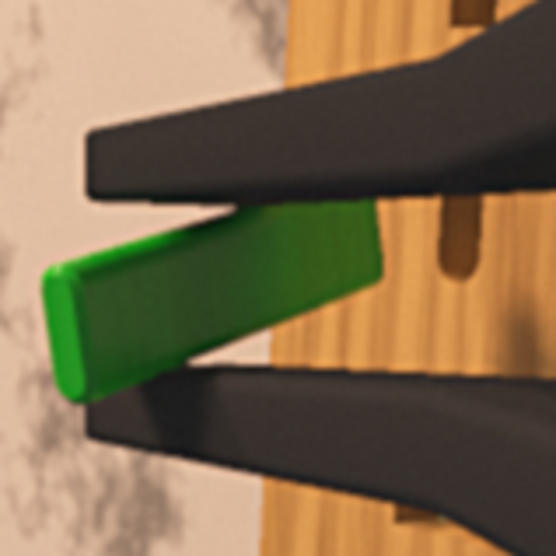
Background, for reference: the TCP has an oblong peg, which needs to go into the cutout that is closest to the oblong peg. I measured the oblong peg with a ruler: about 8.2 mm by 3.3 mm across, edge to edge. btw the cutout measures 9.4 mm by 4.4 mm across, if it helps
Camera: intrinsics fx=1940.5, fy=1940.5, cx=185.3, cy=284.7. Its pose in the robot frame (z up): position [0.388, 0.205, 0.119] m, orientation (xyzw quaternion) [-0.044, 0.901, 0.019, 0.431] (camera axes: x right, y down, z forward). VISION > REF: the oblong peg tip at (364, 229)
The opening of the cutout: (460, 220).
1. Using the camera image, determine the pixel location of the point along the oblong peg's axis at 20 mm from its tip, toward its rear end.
(204, 286)
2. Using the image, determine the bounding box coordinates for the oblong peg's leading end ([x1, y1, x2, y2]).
[347, 179, 382, 279]
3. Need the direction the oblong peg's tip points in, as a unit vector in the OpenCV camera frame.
[0.57, -0.20, 0.80]
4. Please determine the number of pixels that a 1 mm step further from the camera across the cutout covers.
9.9
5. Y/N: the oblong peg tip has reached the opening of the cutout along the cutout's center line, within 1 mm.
no
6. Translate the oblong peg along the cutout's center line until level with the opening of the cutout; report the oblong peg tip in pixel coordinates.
(471, 232)
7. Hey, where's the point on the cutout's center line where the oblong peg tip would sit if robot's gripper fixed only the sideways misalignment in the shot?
(353, 217)
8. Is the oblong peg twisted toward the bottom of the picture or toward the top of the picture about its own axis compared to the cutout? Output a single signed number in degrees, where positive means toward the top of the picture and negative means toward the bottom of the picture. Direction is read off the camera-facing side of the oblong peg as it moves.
4
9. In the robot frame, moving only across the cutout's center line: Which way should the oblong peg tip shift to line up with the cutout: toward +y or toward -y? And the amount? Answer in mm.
0.8 mm -y
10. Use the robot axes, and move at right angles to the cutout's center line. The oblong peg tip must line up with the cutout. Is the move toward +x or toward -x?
+x
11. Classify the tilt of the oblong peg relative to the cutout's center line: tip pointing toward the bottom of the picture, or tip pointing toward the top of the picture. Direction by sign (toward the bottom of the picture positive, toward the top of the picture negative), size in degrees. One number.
-11
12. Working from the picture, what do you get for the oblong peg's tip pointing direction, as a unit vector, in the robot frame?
[0.28, -0.18, -0.94]
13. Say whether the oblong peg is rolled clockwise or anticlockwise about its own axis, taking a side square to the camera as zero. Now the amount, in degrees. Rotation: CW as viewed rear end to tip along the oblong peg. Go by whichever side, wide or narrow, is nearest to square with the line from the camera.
14 deg clockwise
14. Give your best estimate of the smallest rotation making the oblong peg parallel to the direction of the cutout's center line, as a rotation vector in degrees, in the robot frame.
[10, 16, 0]
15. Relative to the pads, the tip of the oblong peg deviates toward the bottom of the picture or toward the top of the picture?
up
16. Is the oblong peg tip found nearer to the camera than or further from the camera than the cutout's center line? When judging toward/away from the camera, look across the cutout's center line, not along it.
nearer
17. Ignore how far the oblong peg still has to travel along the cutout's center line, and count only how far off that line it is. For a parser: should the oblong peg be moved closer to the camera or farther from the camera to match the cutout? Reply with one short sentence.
It should be moved farther from the camera.
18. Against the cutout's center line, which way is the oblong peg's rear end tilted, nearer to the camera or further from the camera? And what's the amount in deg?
16 deg nearer
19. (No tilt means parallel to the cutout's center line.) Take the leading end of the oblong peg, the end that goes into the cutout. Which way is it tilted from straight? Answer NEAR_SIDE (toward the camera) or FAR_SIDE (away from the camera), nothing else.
FAR_SIDE
